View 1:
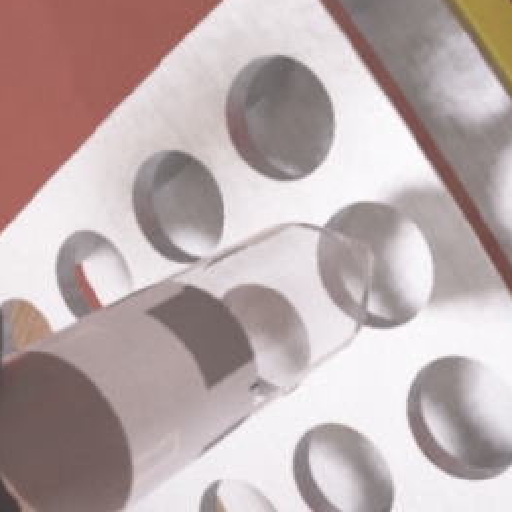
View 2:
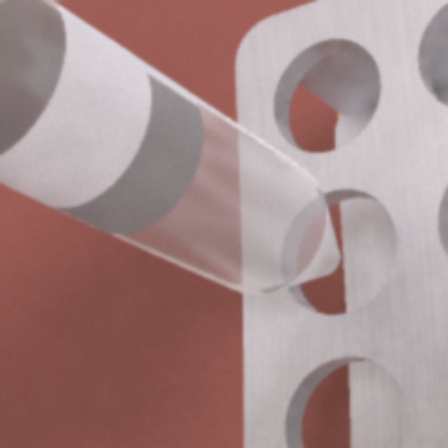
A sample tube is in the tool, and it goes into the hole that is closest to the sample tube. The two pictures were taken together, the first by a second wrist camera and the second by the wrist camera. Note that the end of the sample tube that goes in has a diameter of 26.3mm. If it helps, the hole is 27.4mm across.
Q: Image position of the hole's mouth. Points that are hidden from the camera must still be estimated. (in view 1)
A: (372, 265)

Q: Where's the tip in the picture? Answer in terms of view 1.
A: (358, 257)

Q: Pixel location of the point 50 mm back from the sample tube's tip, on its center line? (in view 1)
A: (227, 336)

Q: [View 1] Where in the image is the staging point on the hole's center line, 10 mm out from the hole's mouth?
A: (348, 277)

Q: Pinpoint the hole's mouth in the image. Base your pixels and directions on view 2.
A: (337, 251)

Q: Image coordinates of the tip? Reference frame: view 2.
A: (325, 259)

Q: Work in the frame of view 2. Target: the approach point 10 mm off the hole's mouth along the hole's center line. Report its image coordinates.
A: (316, 241)

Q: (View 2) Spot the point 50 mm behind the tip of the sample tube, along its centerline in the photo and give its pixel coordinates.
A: (182, 181)

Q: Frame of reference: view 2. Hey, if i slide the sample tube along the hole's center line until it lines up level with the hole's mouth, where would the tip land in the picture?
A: (334, 263)

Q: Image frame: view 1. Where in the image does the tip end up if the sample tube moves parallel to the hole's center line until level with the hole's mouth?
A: (368, 253)

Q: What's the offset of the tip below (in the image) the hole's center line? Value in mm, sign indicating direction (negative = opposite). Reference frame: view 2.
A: 2.6

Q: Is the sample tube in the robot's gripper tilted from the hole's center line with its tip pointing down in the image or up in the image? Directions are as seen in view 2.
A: down

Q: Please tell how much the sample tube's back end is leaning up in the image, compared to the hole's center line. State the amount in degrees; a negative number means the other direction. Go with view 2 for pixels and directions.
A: 2

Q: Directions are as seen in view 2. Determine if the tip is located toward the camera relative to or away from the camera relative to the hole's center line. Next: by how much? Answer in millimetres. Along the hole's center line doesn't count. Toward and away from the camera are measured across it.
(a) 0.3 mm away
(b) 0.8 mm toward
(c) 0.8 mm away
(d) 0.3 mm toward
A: b

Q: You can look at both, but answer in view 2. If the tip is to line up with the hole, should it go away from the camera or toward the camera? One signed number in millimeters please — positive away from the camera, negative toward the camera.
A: 0.8

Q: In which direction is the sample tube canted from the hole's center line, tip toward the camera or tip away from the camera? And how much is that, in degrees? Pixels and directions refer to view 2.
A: toward, 4 degrees

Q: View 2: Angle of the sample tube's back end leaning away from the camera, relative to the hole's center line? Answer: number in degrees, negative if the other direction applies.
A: 4
